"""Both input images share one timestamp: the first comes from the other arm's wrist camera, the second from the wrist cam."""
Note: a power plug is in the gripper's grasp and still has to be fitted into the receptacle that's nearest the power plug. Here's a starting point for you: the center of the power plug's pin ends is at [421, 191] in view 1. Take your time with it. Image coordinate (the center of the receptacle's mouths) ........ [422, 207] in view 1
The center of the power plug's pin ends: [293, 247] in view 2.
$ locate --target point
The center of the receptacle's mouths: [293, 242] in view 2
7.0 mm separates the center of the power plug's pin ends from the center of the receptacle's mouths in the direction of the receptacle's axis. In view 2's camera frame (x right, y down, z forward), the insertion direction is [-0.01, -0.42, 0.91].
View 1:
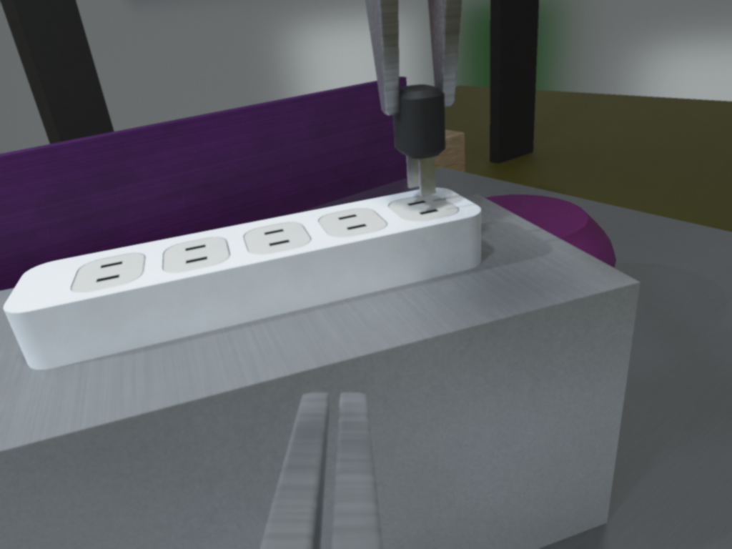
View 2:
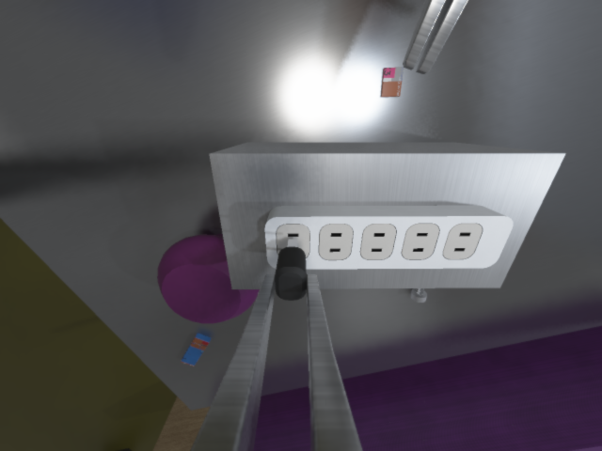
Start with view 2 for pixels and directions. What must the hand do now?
It's lined up and straight, so slide it straight in.
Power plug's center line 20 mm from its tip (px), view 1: [419, 142]
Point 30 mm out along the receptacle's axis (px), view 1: [418, 134]
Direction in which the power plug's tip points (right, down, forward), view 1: [0.09, 0.90, 0.43]
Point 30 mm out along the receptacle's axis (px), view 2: [291, 267]
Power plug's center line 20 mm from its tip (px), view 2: [292, 264]
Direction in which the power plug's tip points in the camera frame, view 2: [0.00, -0.41, 0.91]
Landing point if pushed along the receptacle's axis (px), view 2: [293, 242]
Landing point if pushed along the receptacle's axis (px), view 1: [422, 207]
